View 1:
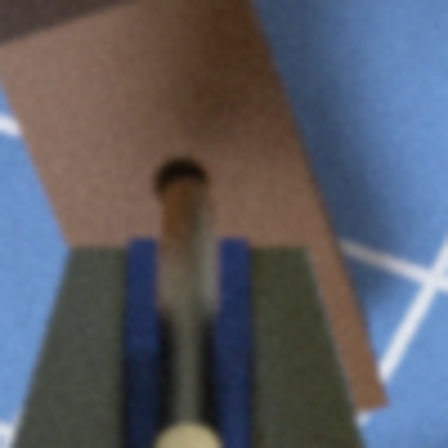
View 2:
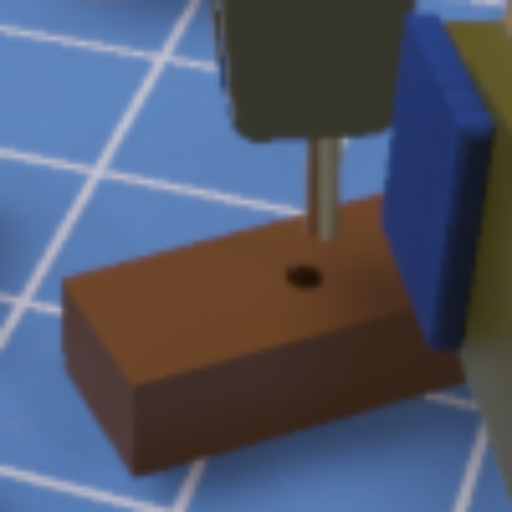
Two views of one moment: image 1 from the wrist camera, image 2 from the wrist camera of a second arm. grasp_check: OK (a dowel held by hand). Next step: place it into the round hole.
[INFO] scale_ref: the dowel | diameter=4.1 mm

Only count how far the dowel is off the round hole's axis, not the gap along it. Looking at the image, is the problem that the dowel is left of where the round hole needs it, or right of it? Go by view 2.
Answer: It's right of it.
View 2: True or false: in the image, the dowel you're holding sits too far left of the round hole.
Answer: False
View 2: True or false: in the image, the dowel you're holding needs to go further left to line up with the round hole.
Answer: True
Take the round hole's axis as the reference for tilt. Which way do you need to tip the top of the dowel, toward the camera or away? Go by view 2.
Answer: toward
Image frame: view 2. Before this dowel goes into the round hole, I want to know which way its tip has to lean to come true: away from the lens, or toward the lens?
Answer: Away from the lens
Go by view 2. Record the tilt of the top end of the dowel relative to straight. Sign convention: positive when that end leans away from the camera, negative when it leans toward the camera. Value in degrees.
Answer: 4°
